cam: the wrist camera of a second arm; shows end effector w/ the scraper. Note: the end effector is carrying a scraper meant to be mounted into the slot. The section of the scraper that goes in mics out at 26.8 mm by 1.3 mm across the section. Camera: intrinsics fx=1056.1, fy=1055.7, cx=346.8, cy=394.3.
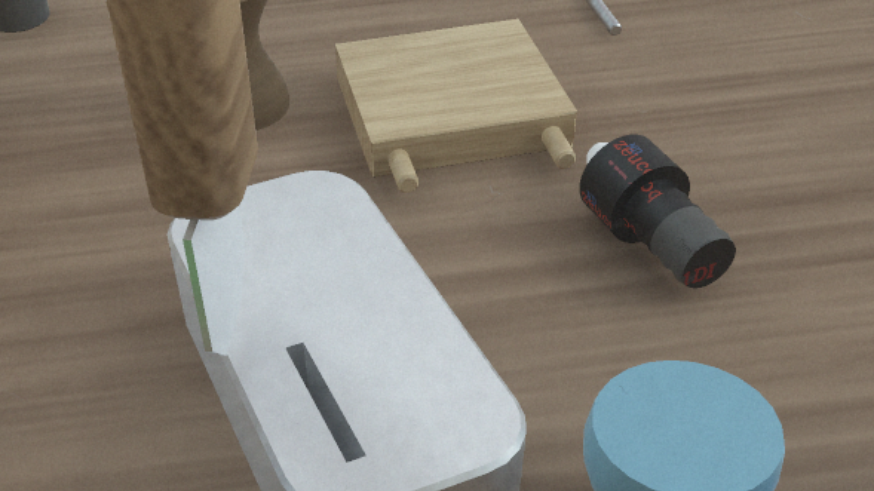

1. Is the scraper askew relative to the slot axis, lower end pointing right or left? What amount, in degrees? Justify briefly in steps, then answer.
Lower end at (231, 329)
50 mm back along its center line: (188, 74)
If it were straight, that would be at (186, 71)
The difference has a component of 1.5 px right
At about 7.11 px/mm, that's 1.5 / 7.11 = 0.2 mm
Its tail end leans asin(0.2 / 50) = 0° that way
Answer: 0°
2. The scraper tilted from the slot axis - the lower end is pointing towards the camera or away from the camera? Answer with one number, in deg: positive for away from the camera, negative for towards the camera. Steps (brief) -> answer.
Lower end at (231, 329)
50 mm back along its center line: (188, 74)
If it were straight, that would be at (186, 71)
The difference has a component of 3.0 px towards the camera
At about 3.6 px/mm, that's 3.0 / 3.6 = 0.8 mm
Its tail end leans asin(0.8 / 50) = 1° that way, so its lower end points away from the camera
Answer: +1
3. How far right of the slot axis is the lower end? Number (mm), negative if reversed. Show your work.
Lower end at (231, 329), slot at (323, 399)
Gap along the axis ≈ 3.3 mm
Pushed straight in, it lands at (234, 343)
Its miss has a component of 80.9 px left
Scale that way ≈ 5.78 px/mm
Offset = 80.9 / 5.78 = 14.0 mm
Answer: -14.0
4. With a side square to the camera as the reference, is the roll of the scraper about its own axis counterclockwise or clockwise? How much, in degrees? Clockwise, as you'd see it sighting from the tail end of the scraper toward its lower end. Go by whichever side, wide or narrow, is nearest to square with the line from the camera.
clockwise, 19°
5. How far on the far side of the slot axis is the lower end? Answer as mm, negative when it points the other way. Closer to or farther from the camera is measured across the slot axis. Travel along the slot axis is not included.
+16.5
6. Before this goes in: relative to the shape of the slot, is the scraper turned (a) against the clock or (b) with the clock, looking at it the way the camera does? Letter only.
b
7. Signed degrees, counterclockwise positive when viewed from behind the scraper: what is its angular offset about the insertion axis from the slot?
-30
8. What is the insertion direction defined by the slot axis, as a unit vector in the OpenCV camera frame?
[0.05, 0.69, 0.73]
